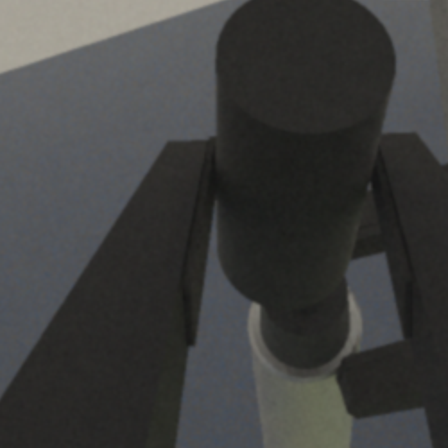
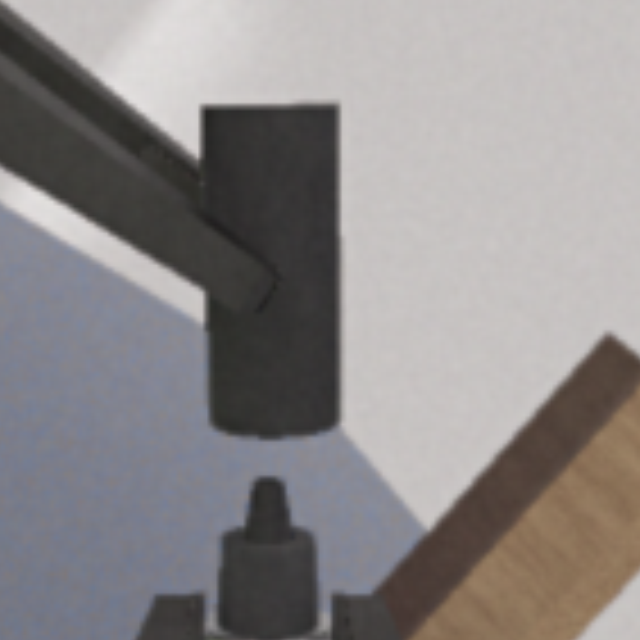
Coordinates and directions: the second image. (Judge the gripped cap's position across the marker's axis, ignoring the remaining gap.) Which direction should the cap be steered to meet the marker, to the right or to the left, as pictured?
It should be steered to the left.
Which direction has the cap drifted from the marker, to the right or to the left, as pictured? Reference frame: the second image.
It has drifted to the right.
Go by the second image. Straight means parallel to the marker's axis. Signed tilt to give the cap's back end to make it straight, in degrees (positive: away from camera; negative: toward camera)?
+4°
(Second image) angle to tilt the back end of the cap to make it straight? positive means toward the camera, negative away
-4°
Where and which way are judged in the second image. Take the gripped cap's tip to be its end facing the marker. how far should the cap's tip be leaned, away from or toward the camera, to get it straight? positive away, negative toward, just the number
-4°
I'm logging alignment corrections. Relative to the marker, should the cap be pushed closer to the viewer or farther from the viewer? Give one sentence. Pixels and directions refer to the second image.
It should be pushed closer to the viewer.
